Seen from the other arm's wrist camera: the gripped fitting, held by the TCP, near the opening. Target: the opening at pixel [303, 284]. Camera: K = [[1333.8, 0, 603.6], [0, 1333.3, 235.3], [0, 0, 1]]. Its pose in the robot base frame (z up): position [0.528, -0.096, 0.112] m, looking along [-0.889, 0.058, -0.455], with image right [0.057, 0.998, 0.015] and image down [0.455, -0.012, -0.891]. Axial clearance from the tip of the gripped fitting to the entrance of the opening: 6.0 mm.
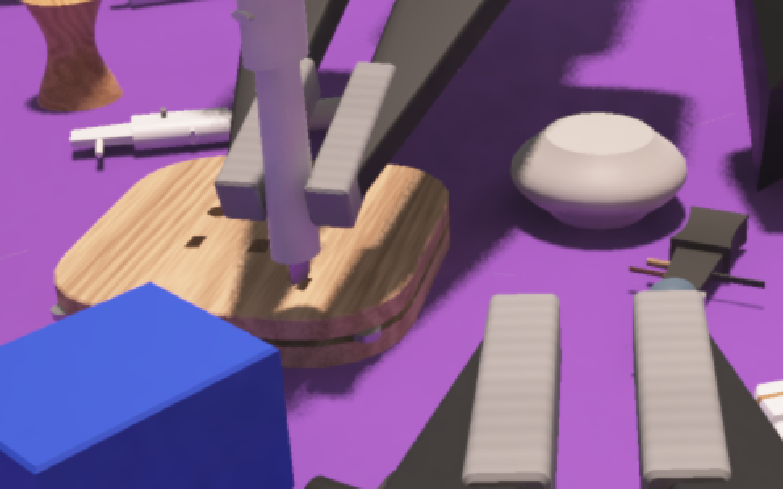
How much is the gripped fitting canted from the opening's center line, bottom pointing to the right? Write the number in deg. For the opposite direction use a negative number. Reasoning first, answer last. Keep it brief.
Bottom at (298, 281)
30 mm back along its center line: (282, 119)
If it were straight, that would be at (282, 117)
The difference has a component of 0.2 px to the right
At about 6.41 px/mm, that's 0.2 / 6.41 = 0.0 mm
Its upper end leans asin(0.0 / 30) = 0° that way
Answer: 0
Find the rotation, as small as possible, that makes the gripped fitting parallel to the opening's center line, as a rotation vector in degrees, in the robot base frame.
[0, -1, 0]
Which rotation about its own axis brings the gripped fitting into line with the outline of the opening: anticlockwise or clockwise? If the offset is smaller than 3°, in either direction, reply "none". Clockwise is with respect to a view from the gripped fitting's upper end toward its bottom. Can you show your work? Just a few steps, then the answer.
Across its bottom, its midline runs from (292, 285) to (305, 277)
Matched to the opening, that would run from (296, 286) to (301, 276)
So it's rolled about 28° clockwise
Answer: anticlockwise
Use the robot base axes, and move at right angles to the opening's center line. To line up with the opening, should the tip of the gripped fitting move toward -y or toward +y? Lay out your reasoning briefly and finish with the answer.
Move to the right ≈ 0.8 mm, along [-0.19, 0.98, 0.00]
Move further from the camera ≈ 9.9 mm, along [-0.98, -0.19, 0.00]
y: 0.8 × 0.98 + 9.9 × -0.19 = -1.1 mm
Answer: -y
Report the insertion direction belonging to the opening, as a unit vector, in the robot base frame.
[0.00, 0.00, -1.00]
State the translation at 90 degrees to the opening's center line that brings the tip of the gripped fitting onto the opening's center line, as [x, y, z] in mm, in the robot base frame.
[-9.9, -1.1, 0.0]
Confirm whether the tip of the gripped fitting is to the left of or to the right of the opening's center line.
left
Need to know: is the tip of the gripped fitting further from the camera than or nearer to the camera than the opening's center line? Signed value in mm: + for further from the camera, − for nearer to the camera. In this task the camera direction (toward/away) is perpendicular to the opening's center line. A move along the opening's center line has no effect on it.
-9.9
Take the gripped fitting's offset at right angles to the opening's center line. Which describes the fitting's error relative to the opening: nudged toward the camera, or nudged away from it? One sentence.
It's nudged toward the camera.
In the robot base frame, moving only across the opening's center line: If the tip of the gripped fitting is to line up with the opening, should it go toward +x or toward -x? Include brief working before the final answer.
Move to the right ≈ 0.8 mm, along [-0.19, 0.98, 0.00]
Move further from the camera ≈ 9.9 mm, along [-0.98, -0.19, 0.00]
x: 0.8 × -0.19 + 9.9 × -0.98 = -9.9 mm
Answer: -x
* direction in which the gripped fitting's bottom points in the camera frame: [-0.02, 0.88, 0.47]
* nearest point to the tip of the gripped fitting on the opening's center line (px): (300, 254)
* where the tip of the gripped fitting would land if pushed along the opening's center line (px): (302, 311)
